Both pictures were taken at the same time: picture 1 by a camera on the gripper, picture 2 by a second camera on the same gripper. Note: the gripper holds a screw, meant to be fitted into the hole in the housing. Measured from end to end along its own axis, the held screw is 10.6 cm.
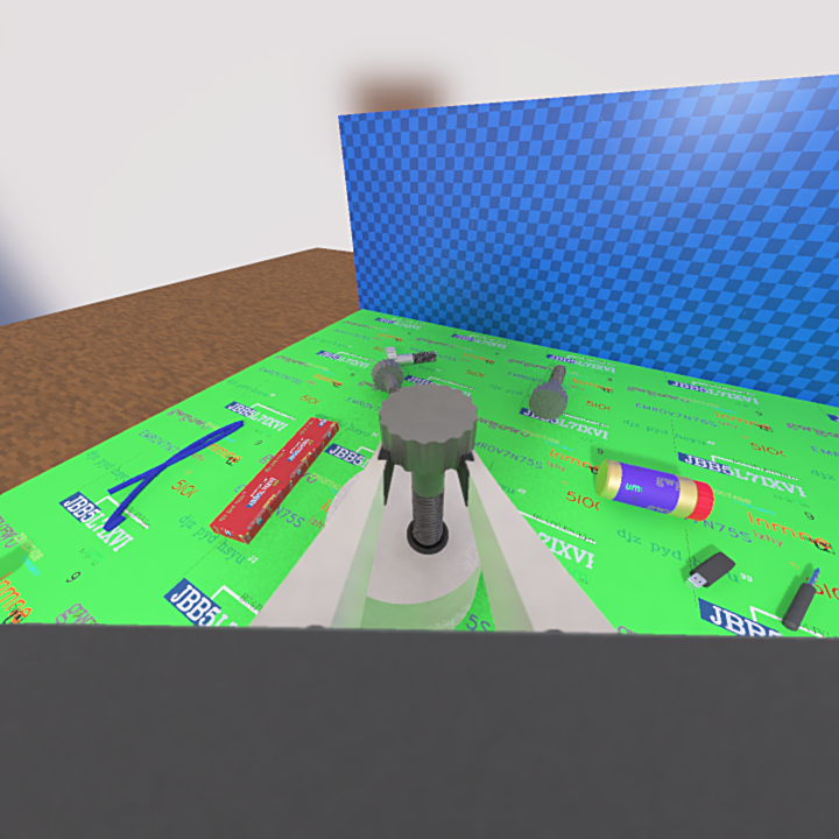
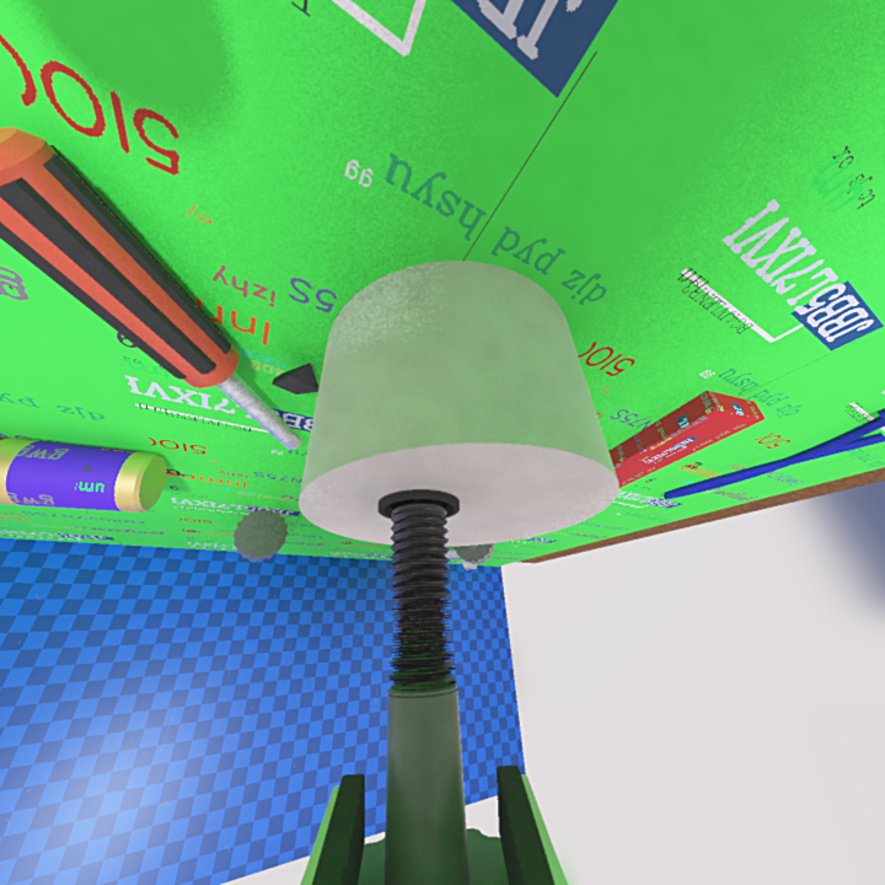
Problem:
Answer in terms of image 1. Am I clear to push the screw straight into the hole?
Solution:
Yes. It's lined up and straight, so push it straight in.
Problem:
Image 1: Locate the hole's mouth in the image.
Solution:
[427, 532]
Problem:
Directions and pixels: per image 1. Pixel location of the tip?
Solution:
[427, 532]
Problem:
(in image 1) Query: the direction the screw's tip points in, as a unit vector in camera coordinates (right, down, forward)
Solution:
[0.02, 0.79, 0.61]
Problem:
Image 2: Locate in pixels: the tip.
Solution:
[419, 511]
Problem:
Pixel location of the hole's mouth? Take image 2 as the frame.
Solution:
[419, 510]
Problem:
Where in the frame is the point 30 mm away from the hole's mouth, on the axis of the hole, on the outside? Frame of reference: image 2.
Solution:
[419, 605]
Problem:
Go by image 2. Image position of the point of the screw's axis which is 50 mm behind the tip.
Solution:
[422, 685]
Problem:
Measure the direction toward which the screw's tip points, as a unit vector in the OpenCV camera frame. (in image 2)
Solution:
[-0.05, -0.87, 0.49]
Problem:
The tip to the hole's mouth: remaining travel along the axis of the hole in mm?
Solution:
0.3 mm
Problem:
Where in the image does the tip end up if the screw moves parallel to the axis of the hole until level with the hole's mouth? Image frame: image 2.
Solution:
[419, 510]
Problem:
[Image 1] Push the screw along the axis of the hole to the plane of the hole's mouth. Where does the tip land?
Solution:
[427, 532]
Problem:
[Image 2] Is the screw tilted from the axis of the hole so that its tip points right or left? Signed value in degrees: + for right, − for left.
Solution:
-1
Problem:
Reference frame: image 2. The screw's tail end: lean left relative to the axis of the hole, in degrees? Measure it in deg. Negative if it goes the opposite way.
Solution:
-1
